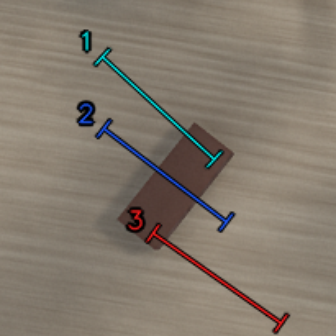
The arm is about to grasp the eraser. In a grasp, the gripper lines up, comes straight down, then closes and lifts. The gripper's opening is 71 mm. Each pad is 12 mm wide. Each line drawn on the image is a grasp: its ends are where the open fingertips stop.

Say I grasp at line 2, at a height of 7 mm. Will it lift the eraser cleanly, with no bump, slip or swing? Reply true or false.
true
